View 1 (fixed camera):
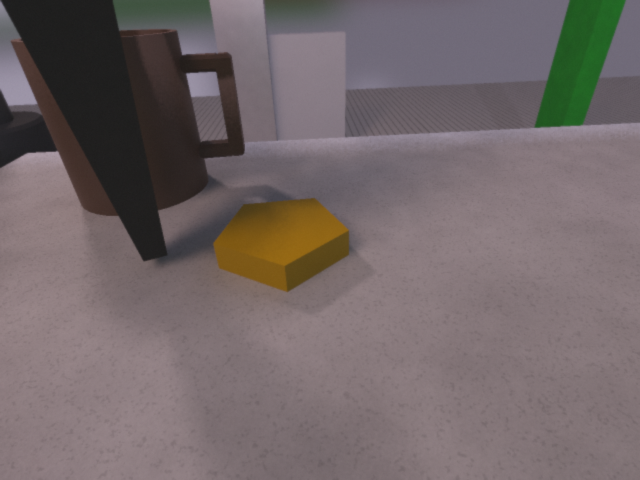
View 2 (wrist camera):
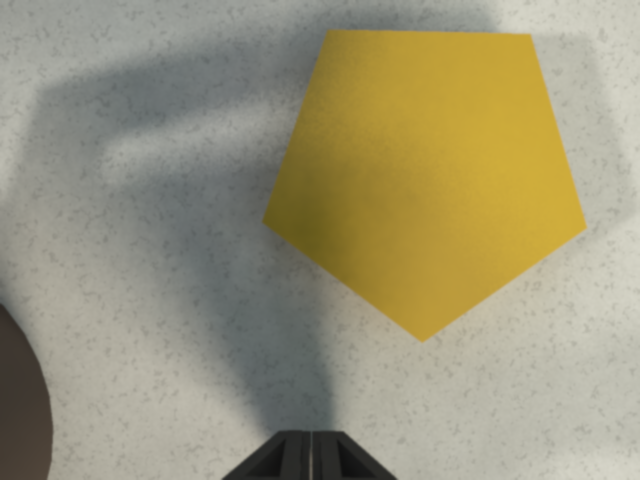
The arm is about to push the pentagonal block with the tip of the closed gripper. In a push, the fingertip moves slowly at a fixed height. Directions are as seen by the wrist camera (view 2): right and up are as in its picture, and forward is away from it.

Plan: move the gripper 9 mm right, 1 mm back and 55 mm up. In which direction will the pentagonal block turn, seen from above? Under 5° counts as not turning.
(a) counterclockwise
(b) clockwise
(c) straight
b
